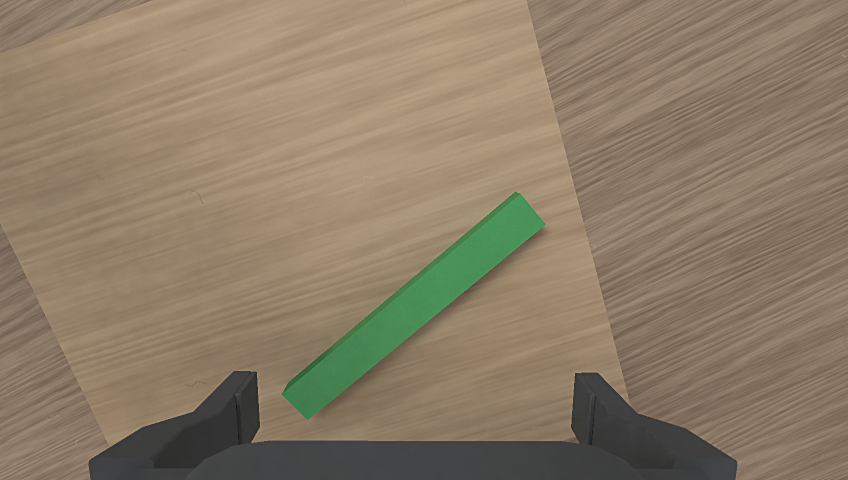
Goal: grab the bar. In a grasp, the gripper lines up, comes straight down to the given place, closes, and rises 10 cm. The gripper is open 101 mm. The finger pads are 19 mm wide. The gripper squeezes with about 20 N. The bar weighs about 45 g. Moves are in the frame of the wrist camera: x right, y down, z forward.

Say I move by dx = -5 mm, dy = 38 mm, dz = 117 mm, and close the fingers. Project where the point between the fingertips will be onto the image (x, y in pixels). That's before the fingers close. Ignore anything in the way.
(411, 397)

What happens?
A finger hits the bar on the way in.

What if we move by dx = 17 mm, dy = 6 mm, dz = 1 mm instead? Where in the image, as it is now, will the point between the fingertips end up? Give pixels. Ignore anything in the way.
(469, 417)

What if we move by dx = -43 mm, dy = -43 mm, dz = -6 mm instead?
(277, 266)

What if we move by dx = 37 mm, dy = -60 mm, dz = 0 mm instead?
(530, 213)

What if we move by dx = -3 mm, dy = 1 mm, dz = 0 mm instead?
(406, 402)
